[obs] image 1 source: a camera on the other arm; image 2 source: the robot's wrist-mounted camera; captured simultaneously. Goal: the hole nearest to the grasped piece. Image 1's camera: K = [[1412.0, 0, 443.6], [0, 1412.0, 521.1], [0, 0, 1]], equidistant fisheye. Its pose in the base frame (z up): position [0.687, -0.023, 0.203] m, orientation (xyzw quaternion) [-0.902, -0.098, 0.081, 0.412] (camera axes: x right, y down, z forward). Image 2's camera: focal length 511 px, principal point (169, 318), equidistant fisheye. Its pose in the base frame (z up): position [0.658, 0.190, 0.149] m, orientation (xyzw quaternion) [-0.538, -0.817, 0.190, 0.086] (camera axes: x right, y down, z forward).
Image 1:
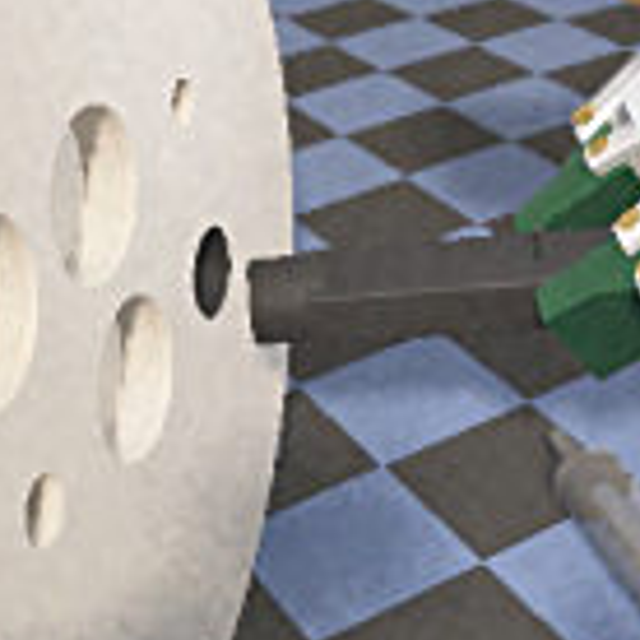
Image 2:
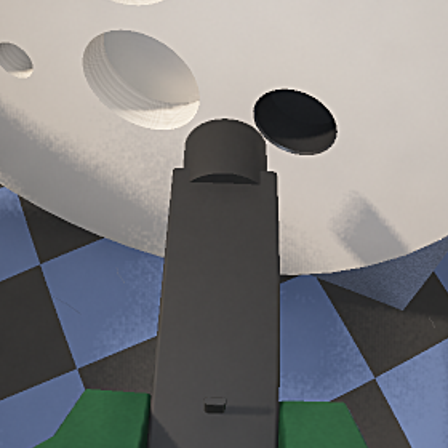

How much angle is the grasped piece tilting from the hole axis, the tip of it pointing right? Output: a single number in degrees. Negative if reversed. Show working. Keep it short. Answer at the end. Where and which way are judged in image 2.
Tip at (225, 145)
50 mm back along its center line: (214, 415)
If it were straight, that would be at (101, 387)
The difference has a component of 113.8 px right
At about 6.9 px/mm, that's 113.8 / 6.9 = 16.5 mm
Its back end leans asin(16.5 / 50) = 19° that way, so its tip points left
=> -19
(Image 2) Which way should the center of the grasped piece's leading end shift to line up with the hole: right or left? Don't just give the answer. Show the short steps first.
Tip at (225, 145), hole at (294, 123)
Gap along the axis ≈ 11.7 mm
Pushed straight in, it lands at (245, 107)
Its miss has a component of 51.2 px left
Scale that way ≈ 5.06 px/mm
Offset = 51.2 / 5.06 = 10.1 mm
=> Right
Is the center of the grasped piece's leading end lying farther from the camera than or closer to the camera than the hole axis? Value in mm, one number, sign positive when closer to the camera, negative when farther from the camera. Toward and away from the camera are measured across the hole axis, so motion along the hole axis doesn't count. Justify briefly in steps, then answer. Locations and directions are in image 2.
Image 2: tip at (225, 145), hole at (294, 123)
Image 1: tip at (251, 302), hole at (212, 272)
Let g be the gap along the axis, d the offset away from image 2's camera, and s the offset to the right in image 2
s ≈ -10.1 mm
In image 2 it looks 8.8 mm out along the axis: 0.7 g + 0.72 d + 0.05 s = 8.8
In image 1 it looks 4.9 mm across the axis (down is positive): 0.95 d - 0.32 s = 4.9
Solving: g = 11.5 mm, d = 1.8 mm
=> -1.8
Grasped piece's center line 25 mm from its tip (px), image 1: (395, 290)
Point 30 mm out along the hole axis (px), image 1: (369, 282)
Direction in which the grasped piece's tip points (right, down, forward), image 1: [-1.00, 0.08, -0.05]
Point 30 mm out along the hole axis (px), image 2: (244, 240)
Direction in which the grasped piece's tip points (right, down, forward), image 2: [0.08, -0.93, 0.37]
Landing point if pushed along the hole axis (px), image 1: (190, 298)
